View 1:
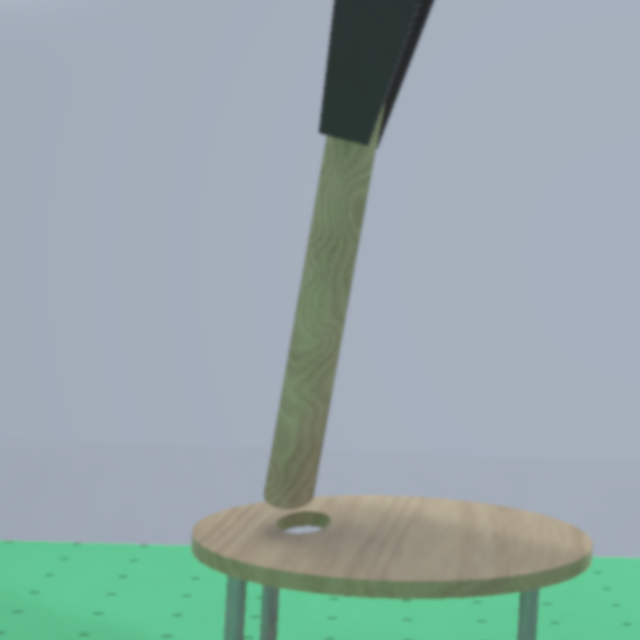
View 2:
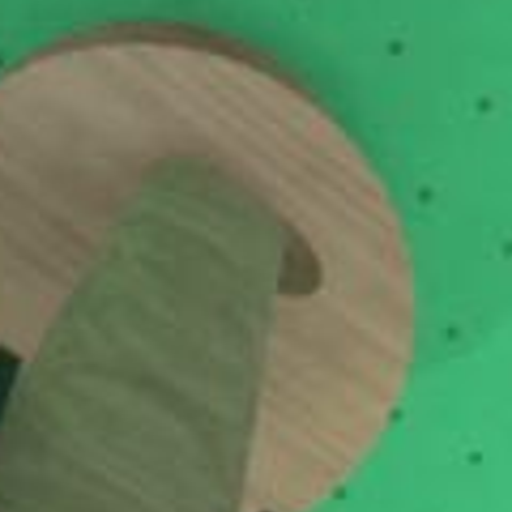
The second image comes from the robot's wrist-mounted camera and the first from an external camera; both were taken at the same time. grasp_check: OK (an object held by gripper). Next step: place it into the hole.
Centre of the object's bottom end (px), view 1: (289, 494)
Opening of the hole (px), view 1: (303, 521)
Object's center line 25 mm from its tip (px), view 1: (305, 401)
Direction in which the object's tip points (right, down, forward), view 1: [-0.19, 0.98, 0.10]
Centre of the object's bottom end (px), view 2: (216, 208)
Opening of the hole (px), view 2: (257, 244)
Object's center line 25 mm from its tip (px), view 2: (199, 256)
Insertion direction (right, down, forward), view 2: [-0.13, -0.19, 0.97]
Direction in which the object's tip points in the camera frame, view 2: [0.01, -0.24, 0.97]
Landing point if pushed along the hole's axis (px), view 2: (215, 195)
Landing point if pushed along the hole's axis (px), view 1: (286, 530)

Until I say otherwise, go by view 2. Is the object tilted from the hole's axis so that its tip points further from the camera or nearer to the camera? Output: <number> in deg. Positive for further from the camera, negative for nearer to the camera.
-2

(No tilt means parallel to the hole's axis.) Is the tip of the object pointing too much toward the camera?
Yes

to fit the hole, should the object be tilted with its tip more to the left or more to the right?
left

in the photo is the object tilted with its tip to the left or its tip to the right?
right

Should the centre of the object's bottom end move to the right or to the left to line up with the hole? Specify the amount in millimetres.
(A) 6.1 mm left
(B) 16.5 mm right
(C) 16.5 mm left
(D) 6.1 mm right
D

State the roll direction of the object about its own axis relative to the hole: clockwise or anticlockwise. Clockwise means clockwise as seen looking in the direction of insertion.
Anticlockwise

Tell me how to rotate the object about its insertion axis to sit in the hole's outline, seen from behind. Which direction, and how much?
Clockwise, 2 degrees

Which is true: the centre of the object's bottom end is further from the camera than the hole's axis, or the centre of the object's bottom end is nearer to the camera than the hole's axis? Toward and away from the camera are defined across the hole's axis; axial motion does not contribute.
Nearer

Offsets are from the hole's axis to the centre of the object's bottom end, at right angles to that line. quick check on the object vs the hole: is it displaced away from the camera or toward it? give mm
toward the camera, 10.5 mm

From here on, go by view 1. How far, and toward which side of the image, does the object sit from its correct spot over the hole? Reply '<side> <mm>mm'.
left 4.3mm

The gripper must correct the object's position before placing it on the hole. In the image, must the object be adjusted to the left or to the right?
To the right
